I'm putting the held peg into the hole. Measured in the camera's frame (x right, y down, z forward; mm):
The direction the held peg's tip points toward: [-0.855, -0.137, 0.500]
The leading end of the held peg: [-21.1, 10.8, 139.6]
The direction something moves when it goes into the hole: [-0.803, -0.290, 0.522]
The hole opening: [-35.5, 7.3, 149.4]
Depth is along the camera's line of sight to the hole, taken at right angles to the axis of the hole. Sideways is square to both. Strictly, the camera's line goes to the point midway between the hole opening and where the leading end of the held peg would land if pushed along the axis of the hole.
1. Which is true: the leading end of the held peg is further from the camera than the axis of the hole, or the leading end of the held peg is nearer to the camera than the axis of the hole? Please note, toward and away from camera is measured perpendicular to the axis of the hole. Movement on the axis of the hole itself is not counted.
Nearer

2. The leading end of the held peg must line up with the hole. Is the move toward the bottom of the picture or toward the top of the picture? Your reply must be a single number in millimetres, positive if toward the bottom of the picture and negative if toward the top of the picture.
+1

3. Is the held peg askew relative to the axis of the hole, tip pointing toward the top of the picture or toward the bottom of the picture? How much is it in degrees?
9° down
